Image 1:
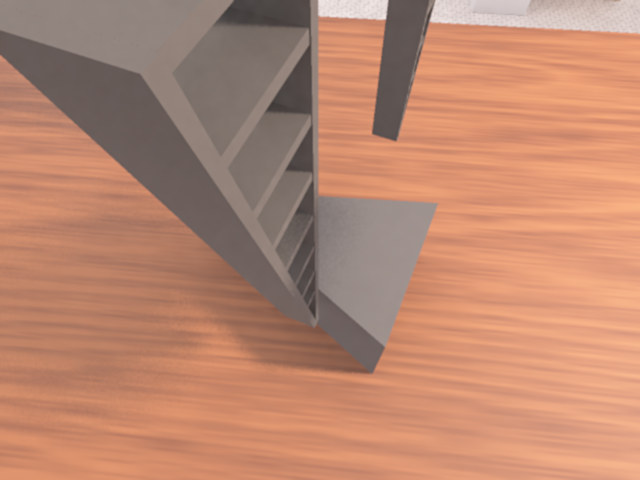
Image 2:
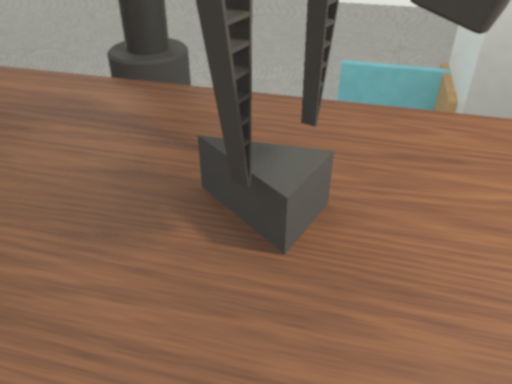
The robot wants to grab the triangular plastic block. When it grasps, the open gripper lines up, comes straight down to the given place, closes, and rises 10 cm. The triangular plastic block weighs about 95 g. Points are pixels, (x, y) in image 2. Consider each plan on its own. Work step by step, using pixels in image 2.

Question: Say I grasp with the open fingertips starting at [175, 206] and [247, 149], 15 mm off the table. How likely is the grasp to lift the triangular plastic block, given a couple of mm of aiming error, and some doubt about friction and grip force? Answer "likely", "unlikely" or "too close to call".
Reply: Way in: clear.
The fingers overlap it by 26 mm from their tips.
Width at the pads: 13 mm
Once gripped, the pads press on it about 20° from head-on.
Weight: about 95 g
Center of mass: [270, 187], 42 mm horizontally from the middle of where it's gripped
The pads can hold that.
Answer: likely

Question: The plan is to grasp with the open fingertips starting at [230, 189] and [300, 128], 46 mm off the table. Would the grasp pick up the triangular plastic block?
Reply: Way in: clear.
Between the pads: nothing. They close 4 mm short of it.
Answer: No

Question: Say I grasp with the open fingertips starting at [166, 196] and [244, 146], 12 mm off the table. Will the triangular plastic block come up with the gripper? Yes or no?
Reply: Way in: clear.
The fingers overlap it by 30 mm from their tips.
Width at the pads: 4 mm
Once gripped, the pads press on it about 20° from head-on.
Weight: about 95 g
Center of mass: [270, 187], 53 mm horizontally from the middle of where it's gripped
The pads can hold that.
Answer: Yes
